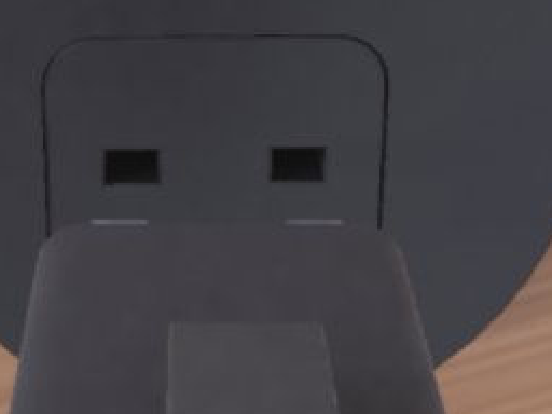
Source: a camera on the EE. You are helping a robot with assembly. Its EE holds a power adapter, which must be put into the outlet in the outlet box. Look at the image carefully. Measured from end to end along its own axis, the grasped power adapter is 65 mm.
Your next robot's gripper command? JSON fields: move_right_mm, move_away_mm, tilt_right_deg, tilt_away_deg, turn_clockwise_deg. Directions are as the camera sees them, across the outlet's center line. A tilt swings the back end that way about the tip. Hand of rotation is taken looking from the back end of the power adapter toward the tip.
{"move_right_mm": 1.1, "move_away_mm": 3.2, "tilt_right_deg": 2, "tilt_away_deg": -2, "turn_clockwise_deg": 0}
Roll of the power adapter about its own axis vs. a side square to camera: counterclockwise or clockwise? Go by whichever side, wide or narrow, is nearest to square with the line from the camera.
clockwise
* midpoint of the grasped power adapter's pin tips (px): (216, 234)
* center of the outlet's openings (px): (215, 167)
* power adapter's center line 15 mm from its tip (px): (218, 296)
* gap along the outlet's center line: 28.7 mm
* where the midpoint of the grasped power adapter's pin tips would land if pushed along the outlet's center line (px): (204, 146)
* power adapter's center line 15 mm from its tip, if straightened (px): (224, 292)
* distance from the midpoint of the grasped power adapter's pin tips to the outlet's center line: 3.3 mm
